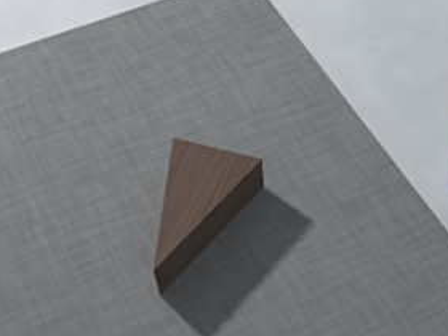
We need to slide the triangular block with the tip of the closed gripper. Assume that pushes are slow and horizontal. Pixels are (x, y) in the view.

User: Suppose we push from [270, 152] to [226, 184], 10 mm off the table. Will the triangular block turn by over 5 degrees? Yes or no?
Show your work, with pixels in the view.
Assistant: In the view, it goes mostly left.
The center of mass is at [199, 199]. Projected to the push's height, it's at [200, 203].
The push's line passes through the center of mass.
Pushing left, through the center of mass, slides it with almost no turn.
Answer: No
